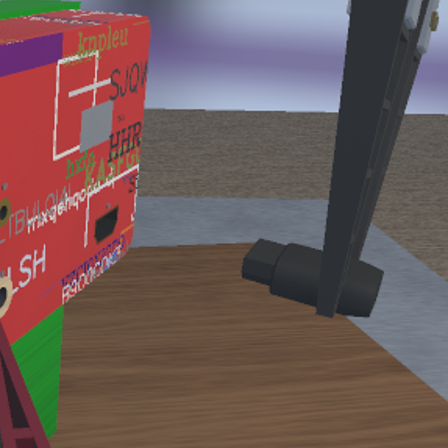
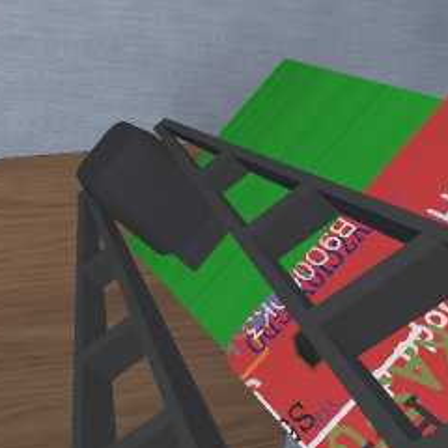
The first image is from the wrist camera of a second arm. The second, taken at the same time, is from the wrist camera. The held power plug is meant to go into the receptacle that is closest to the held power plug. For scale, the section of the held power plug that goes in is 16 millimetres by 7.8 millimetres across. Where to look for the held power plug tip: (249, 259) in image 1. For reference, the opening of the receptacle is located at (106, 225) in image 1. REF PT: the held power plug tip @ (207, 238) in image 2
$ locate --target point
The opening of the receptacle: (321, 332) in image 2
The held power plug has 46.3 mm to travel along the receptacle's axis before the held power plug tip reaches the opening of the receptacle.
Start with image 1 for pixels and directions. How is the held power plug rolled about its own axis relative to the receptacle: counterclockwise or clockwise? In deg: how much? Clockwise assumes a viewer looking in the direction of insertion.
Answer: counterclockwise, 2 degrees

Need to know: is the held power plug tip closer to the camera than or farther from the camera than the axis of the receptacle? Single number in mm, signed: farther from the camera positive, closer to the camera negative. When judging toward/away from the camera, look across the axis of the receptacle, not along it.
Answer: 0

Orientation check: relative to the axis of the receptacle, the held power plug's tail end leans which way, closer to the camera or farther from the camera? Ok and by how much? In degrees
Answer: farther, 1 degree

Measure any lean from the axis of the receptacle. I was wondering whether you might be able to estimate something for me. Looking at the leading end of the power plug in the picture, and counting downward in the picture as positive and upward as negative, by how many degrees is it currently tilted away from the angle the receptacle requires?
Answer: -2°

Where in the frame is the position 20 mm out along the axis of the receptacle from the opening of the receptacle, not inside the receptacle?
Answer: (164, 239)

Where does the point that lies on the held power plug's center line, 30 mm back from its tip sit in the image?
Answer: (357, 288)

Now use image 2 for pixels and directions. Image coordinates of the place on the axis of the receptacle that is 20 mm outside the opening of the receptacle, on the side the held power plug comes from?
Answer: (275, 293)

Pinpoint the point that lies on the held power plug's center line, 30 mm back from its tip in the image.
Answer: (119, 165)

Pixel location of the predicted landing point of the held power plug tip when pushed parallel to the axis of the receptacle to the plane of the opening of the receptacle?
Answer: (321, 332)

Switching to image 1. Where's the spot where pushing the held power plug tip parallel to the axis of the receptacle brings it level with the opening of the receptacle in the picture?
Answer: (106, 225)

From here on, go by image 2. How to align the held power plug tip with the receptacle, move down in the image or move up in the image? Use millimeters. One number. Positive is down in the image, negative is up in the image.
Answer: 0
